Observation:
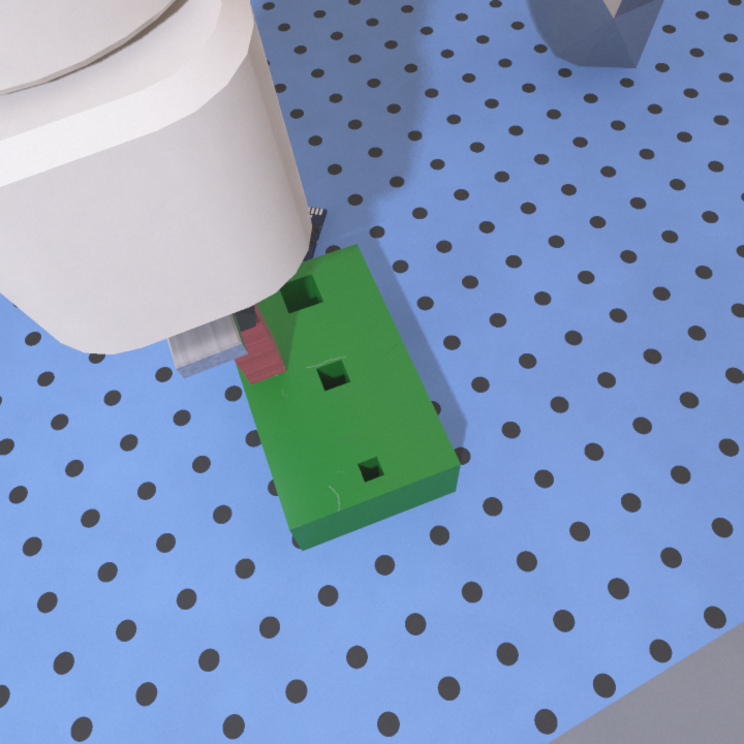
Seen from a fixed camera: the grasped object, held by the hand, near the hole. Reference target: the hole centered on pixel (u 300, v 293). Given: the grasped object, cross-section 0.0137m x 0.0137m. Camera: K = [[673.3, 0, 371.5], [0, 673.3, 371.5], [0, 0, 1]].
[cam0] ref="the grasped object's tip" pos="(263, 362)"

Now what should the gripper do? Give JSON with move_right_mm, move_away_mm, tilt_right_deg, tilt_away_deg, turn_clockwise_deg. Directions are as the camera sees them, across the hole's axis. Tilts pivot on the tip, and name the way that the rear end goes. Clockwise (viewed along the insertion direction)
{"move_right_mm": 21.3, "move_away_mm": 25.2, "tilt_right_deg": 3, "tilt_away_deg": 4, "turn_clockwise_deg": 0}
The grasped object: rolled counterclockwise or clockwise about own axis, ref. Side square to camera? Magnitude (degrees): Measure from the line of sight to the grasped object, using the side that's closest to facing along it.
clockwise, 10°
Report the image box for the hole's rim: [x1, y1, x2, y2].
[278, 274, 323, 313]
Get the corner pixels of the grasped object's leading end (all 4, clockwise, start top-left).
(240, 353), (275, 340), (286, 371), (251, 384)
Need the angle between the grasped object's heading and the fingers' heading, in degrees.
0°
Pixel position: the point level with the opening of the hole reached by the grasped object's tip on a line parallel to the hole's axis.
(263, 363)
